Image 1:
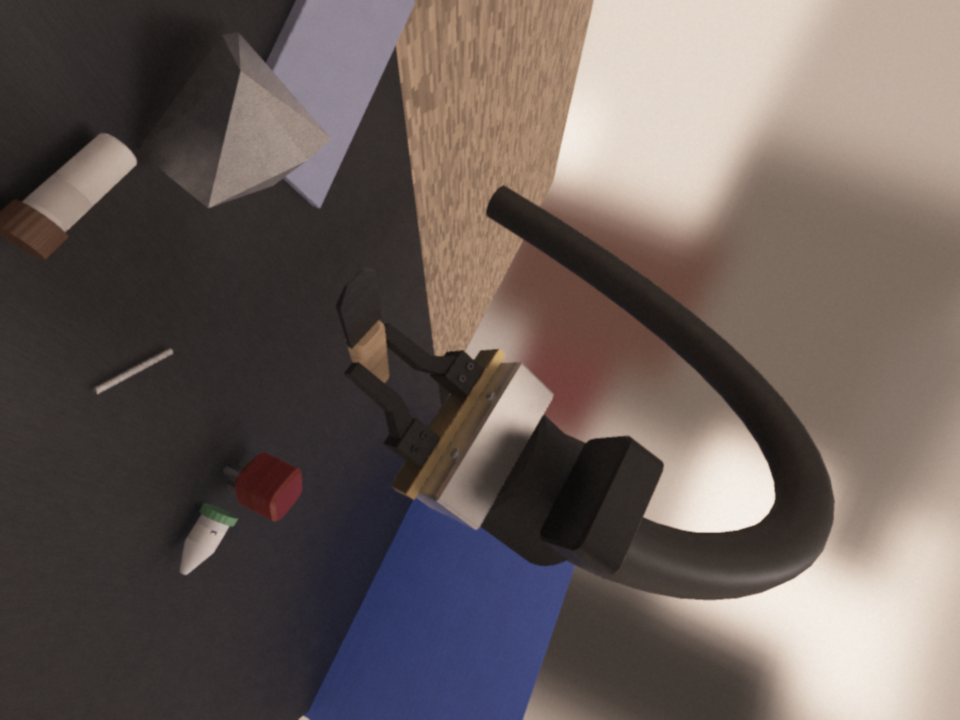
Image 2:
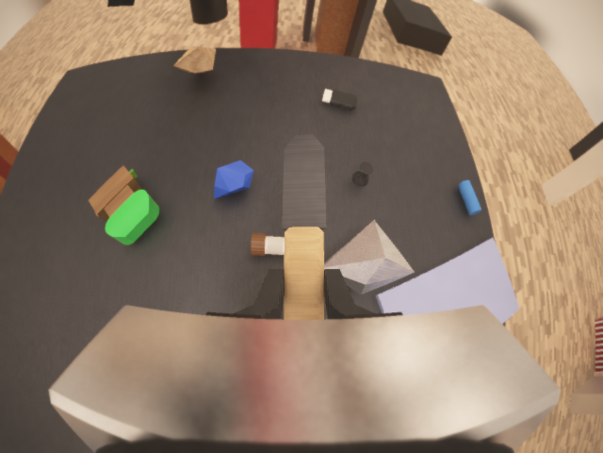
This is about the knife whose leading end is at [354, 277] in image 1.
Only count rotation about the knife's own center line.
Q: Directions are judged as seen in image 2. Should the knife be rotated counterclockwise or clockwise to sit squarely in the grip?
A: Clockwise
